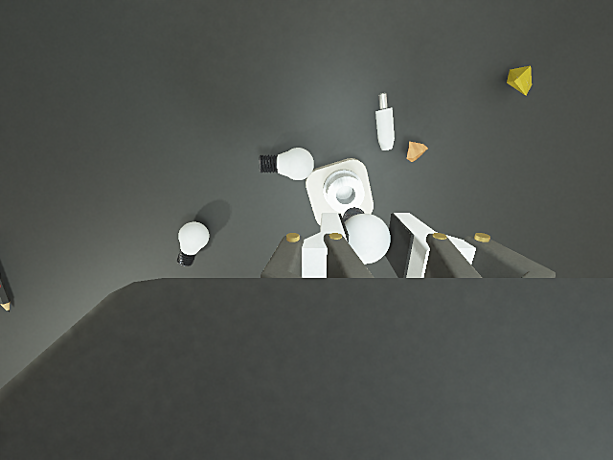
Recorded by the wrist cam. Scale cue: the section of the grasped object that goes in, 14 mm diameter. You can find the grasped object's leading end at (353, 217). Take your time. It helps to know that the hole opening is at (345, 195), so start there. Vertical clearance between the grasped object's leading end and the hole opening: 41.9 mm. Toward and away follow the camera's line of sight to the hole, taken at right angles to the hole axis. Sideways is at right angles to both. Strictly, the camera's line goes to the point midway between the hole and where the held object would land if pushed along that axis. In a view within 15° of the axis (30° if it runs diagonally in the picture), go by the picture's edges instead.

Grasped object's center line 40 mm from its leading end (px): (368, 248)
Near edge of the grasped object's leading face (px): (348, 208)
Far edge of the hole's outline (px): (349, 203)
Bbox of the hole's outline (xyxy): [336, 185, 355, 204]
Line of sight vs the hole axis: 18°
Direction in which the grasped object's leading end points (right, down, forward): [0.00, -0.39, 0.92]
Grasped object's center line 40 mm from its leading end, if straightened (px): (368, 248)
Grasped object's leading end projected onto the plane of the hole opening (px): (344, 198)
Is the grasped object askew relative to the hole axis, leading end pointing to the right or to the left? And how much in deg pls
0°
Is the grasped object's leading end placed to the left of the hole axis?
Yes
